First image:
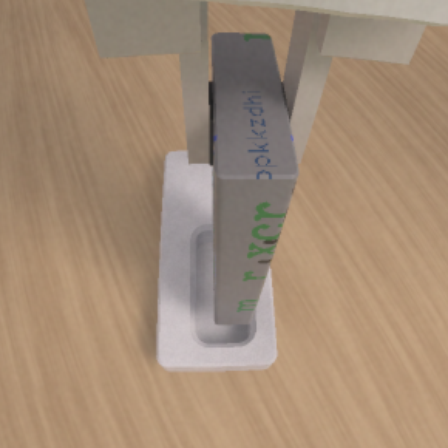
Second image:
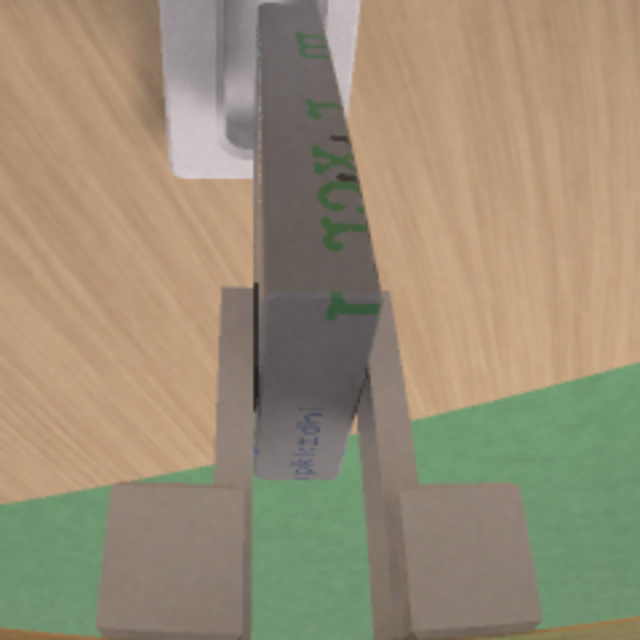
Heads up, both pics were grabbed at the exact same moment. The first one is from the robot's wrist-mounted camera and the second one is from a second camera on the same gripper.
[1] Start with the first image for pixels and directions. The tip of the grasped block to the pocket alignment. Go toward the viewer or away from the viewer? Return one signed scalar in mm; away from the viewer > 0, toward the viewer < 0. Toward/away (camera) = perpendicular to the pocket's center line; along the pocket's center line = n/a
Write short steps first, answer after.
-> The first image: tip at [230, 272], pocket at [221, 281]
The second image: tip at [284, 85], pocket at [269, 69]
Let g be the gap along the axis, d the offset away from the first image's camera, and s the offset to the right in the first image
s ≈ 3.2 mm
In the first image it looks 3.8 mm out along the axis: 0.36 g + 0.93 d - 0.03 s = 3.8
In the second image it looks 3.9 mm out along the axis: 0.44 g - 0.88 d + 0.17 s = 3.9
Solving: g = 9.0 mm, d = 0.7 mm
Answer: -0.7
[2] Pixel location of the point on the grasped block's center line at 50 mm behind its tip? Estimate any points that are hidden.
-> [238, 199]
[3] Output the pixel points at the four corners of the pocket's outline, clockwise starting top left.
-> [195, 228], [245, 227], [251, 341], [195, 342]
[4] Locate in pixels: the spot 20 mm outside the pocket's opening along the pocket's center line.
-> [223, 261]
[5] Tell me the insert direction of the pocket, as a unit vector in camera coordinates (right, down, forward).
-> [0.00, 0.46, 0.89]
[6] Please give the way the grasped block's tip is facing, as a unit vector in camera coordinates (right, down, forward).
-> [0.00, 0.47, 0.89]
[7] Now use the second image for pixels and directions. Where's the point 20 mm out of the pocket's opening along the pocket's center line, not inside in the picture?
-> [271, 109]
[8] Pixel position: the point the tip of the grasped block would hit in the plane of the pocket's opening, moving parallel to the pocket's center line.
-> [283, 68]
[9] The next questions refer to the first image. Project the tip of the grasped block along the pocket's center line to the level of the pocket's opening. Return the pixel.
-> [230, 280]
